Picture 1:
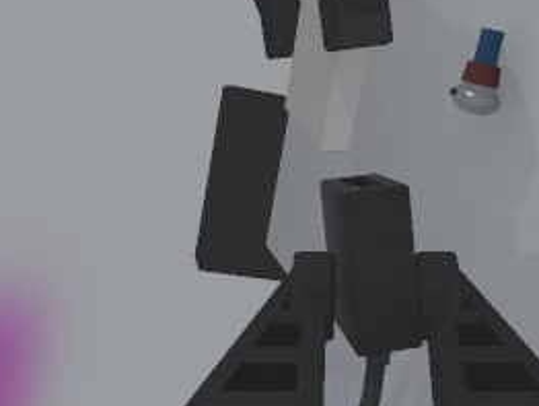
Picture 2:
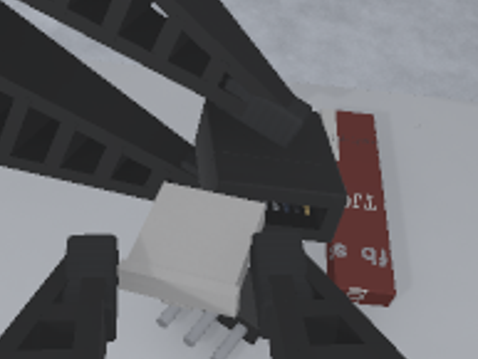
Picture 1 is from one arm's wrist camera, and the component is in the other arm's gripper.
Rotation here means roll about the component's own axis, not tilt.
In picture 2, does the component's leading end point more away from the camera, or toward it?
Away
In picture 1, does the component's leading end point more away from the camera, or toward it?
Away
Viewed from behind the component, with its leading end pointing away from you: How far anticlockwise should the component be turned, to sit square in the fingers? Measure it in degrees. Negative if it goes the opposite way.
-2
